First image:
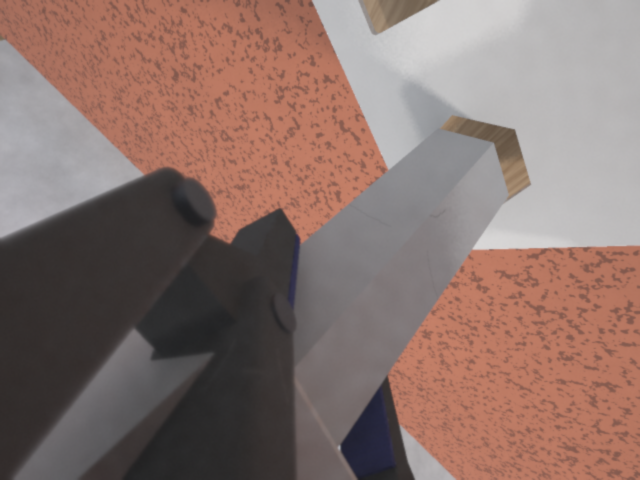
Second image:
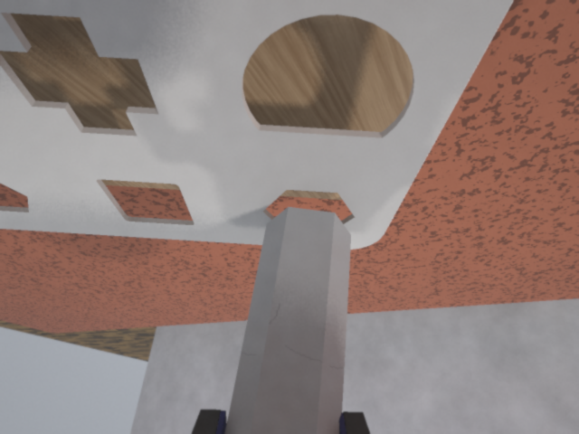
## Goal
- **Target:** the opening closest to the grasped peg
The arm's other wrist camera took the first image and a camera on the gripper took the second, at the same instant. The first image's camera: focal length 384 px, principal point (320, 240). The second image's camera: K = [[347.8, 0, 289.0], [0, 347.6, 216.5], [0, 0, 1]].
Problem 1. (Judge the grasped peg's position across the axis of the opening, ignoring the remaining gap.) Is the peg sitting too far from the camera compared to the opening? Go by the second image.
Yes
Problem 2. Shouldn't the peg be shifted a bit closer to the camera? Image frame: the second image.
Yes
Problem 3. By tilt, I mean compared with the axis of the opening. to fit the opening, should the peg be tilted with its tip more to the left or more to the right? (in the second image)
left
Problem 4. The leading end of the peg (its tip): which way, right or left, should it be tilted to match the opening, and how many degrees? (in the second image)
Left, 4.7°
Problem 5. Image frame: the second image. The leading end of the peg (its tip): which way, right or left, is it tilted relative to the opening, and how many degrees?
Right, 4.7°
